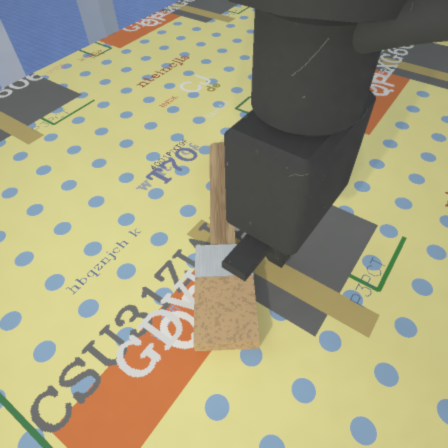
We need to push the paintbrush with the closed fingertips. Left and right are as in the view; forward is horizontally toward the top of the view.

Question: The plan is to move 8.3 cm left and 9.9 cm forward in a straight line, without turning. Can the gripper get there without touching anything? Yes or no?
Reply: No
